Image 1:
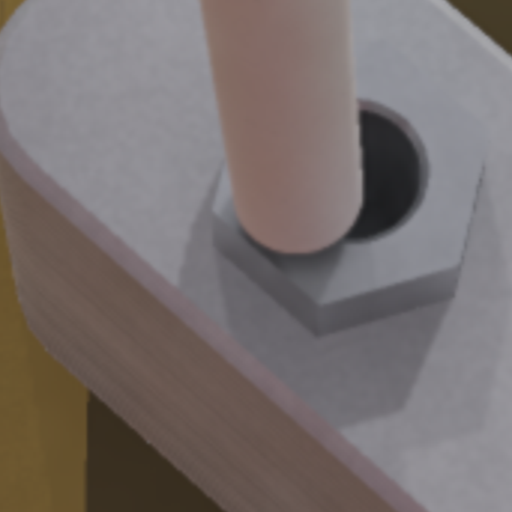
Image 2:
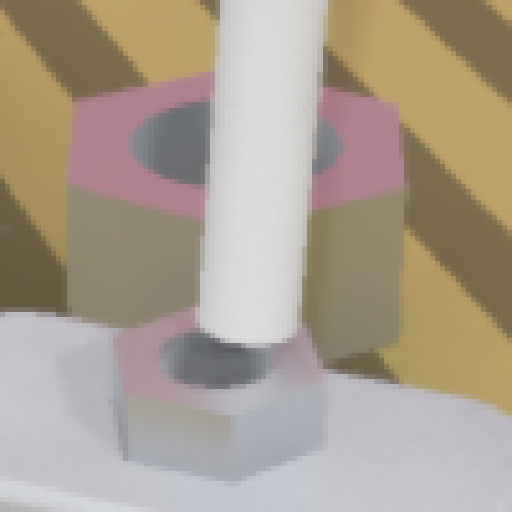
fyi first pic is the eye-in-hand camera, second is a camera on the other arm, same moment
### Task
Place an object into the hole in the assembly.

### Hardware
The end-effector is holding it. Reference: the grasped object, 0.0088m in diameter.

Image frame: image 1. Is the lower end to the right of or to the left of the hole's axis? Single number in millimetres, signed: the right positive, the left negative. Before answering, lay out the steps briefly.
Lower end at [297, 192], hole at [351, 170]
Gap along the axis ≈ 1.8 mm
Pushed straight in, it lands at [297, 201]
Its miss has a component of 52.2 px to the left
Scale that way ≈ 14.73 px/mm
Offset = 52.2 / 14.73 = 3.5 mm
Answer: -3.5
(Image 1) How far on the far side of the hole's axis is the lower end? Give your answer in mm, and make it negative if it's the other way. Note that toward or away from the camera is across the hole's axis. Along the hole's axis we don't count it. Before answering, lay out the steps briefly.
Image 1: lower end at [297, 192], hole at [351, 170]
Image 2: lower end at [248, 321], hole at [217, 358]
Let g be the gap along the axis, d the offset away from image 1's camera, and s the offset to the right in image 1
s ≈ -3.5 mm
In image 1 it looks -1.7 mm out along the axis: 0.37 g + 0.93 d + 0.02 s = -1.7
In image 2 it looks 3.2 mm out along the axis: 0.87 g - 0.47 d - 0.14 s = 3.2
Solving: g = 1.8 mm, d = -2.5 mm
Answer: -2.5
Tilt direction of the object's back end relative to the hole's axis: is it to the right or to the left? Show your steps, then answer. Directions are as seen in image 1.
Lower end at [297, 192]
20 mm back along its center line: [283, 73]
If it were straight, that would be at [304, 73]
The difference has a component of 20.2 px to the left
At about 16.22 px/mm, that's 20.2 / 16.22 = 1.2 mm
Its back end leans asin(1.2 / 20) = 3° that way, so its lower end points to the right
Answer: left
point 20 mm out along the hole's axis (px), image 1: [363, 51]
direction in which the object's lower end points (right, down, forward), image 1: [0.07, 0.19, 0.98]
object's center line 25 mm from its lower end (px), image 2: [269, 53]
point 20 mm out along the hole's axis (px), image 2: [218, 146]
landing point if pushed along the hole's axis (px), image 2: [248, 339]
